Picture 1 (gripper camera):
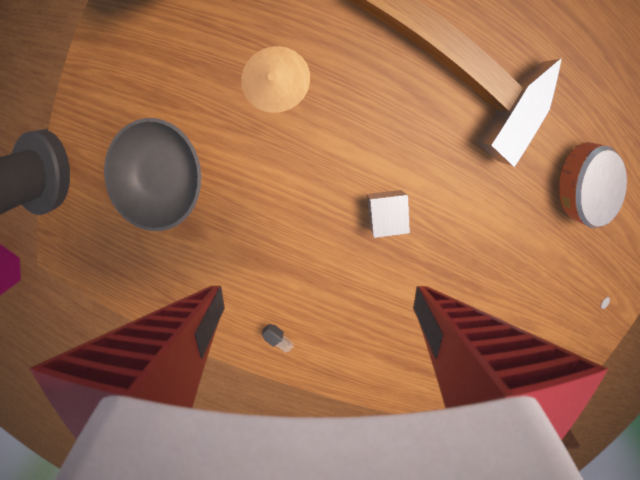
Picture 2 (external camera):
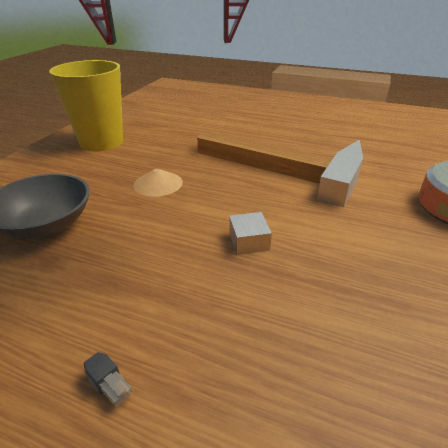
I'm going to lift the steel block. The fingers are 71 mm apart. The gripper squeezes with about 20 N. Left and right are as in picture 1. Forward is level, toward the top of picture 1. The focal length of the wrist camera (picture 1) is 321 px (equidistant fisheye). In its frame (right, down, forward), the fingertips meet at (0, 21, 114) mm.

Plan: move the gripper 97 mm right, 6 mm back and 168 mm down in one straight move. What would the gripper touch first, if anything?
The steel block

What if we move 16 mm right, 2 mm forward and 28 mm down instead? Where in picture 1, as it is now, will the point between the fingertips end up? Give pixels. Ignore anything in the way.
(354, 260)

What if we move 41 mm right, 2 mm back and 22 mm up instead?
(446, 338)
